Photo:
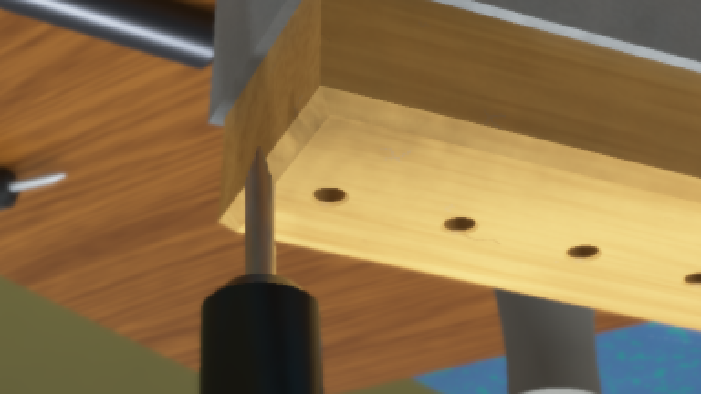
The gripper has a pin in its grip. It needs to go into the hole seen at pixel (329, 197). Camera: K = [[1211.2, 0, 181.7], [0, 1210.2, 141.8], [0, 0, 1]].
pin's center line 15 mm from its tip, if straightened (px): (254, 277)

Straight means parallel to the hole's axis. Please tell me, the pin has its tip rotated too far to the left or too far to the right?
Too far to the left.

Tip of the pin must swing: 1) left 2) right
2
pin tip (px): (259, 147)

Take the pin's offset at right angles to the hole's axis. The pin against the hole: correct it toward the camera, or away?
away

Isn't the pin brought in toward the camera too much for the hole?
Yes
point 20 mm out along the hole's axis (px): (329, 360)
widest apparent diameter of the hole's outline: 33 px
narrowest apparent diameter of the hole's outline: 16 px
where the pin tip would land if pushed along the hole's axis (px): (260, 125)
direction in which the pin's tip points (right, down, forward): [0.03, -0.82, 0.57]

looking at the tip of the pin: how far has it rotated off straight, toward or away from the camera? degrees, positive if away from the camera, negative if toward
+2°

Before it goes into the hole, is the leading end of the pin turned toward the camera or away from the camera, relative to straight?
away
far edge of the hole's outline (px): (328, 205)
